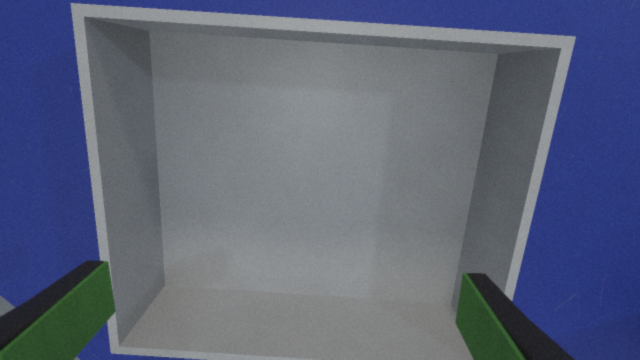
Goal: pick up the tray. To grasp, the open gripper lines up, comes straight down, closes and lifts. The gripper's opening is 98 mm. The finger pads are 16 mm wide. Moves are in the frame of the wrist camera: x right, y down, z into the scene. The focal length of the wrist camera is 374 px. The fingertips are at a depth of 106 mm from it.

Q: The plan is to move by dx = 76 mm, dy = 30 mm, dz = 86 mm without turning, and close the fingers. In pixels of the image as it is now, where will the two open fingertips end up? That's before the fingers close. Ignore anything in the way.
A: (354, 297) and (546, 303)

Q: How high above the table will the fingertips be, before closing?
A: 22 mm

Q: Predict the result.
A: It's held firmly, and lifts cleanly.

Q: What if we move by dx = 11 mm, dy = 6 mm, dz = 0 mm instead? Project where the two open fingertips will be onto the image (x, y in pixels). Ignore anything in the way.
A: (151, 309) and (498, 321)
